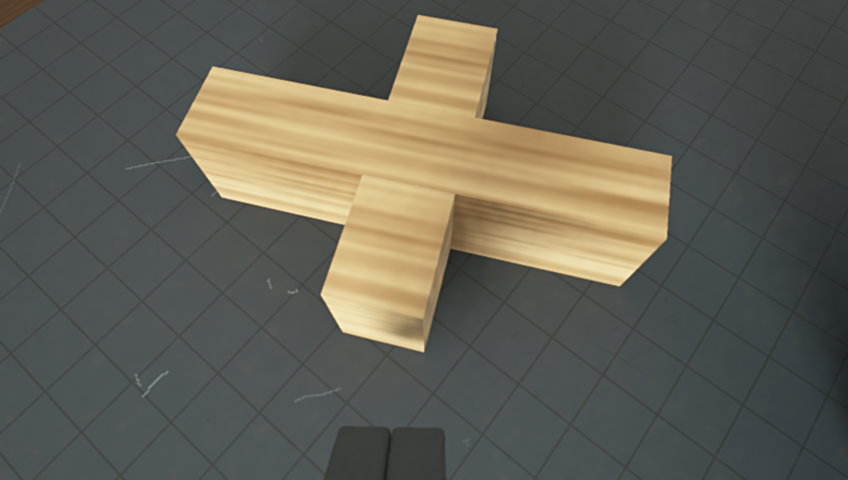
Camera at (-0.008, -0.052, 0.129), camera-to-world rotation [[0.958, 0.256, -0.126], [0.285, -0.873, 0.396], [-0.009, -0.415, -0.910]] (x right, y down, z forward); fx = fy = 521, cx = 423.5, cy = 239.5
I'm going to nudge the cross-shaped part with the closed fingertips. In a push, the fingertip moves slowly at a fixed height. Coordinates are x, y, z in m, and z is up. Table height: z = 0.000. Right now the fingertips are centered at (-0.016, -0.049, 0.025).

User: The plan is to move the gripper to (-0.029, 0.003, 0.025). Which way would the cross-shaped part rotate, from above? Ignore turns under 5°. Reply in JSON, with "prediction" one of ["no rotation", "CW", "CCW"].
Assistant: {"prediction": "no rotation"}

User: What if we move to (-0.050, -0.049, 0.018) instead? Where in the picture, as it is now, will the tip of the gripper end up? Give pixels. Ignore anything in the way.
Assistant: (237, 400)
